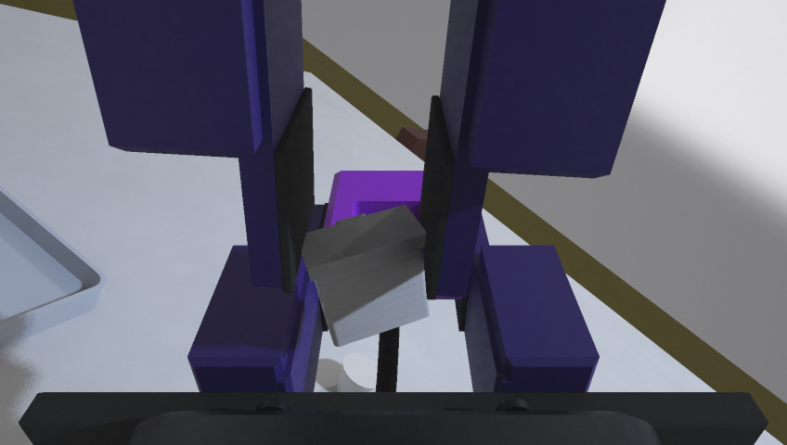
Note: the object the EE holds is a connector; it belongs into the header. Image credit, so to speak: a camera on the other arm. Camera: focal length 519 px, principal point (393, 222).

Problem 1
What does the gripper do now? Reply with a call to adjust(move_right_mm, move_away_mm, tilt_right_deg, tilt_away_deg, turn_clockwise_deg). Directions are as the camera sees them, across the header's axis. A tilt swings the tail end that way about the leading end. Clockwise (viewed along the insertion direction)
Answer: adjust(2.6, 32.6, 8, -1, 18)
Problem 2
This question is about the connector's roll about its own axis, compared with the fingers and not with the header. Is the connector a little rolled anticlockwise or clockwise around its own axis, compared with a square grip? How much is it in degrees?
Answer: Anticlockwise, 18°
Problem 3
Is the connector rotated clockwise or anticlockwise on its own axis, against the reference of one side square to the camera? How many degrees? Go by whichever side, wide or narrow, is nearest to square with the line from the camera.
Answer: Anticlockwise, 9°
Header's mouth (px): (390, 212)
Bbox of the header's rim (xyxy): [351, 201, 429, 223]
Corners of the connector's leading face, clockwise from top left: (323, 313), (412, 285), (432, 316), (335, 349)
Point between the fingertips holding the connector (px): (363, 247)
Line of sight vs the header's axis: 59°
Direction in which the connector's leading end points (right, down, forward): [0.14, 0.84, 0.52]
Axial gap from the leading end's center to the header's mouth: 1.3 mm
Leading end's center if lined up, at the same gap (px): (390, 206)
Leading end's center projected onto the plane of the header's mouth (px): (376, 321)
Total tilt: 8°
